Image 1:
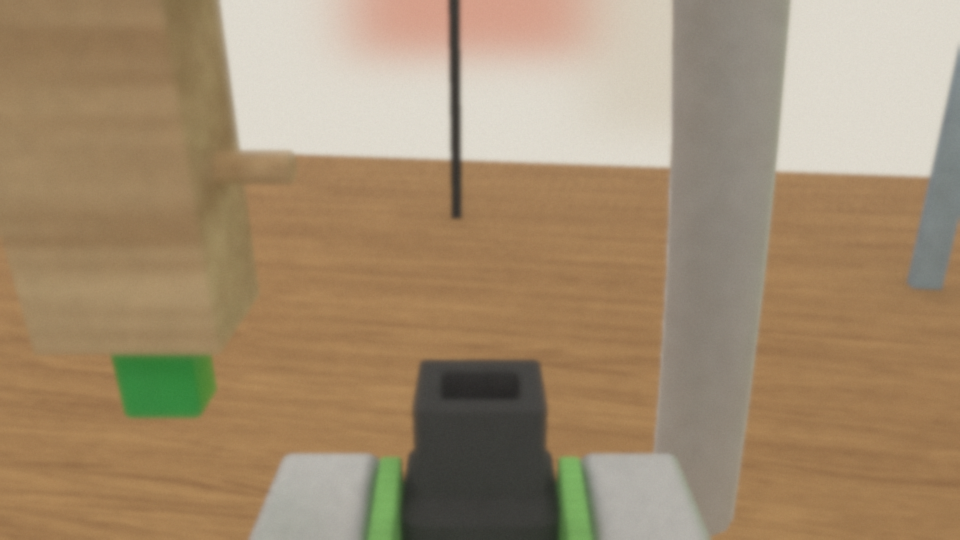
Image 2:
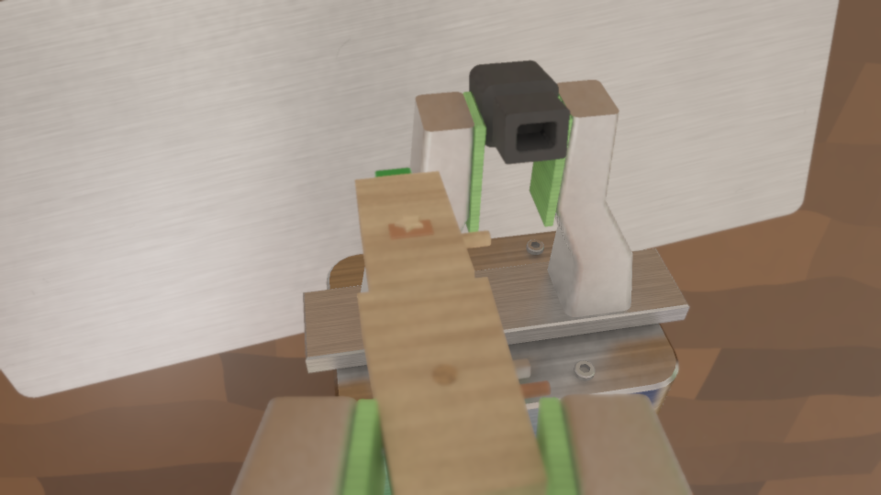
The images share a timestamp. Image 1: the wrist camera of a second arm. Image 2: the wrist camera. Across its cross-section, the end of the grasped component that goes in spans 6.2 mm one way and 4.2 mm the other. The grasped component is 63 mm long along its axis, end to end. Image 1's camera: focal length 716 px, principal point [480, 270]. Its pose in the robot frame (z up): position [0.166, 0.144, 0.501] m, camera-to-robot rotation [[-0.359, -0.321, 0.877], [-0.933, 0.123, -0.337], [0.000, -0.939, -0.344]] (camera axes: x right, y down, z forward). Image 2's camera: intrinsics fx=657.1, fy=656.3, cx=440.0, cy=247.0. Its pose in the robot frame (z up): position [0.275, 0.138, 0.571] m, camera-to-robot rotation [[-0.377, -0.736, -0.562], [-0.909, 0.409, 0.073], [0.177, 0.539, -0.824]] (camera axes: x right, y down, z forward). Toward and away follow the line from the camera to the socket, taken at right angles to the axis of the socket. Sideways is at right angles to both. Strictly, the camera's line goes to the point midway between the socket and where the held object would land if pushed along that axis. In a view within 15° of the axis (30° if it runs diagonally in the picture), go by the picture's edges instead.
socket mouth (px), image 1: [480, 383]
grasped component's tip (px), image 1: [172, 403]
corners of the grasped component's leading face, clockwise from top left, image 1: [146, 389], [218, 389], [201, 418], [123, 418]
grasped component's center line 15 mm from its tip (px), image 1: [138, 232]
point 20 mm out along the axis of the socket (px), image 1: [480, 161]
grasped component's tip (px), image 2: [393, 179]
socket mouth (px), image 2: [536, 137]
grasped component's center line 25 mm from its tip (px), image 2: [414, 268]
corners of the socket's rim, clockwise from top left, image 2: [517, 125], [557, 121], [555, 148], [516, 152]
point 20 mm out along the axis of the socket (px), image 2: [577, 192]
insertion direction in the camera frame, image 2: [-0.18, -0.54, 0.82]
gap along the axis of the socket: 0.8 mm
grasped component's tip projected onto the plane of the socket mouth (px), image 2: [392, 176]
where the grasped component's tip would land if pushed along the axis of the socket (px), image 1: [174, 412]
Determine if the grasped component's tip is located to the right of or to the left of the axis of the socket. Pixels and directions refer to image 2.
left
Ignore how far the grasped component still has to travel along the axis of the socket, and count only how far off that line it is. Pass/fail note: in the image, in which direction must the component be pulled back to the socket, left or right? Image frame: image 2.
Right
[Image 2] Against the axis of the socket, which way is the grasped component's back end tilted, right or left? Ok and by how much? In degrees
1 degree left
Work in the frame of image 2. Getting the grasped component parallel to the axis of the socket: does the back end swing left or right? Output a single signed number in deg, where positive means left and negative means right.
-1
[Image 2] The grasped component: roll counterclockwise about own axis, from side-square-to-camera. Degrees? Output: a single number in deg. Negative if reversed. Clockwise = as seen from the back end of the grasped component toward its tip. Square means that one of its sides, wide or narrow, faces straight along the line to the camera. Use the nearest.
-8
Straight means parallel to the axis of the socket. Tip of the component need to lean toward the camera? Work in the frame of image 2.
No
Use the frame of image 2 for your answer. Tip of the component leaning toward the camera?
Yes
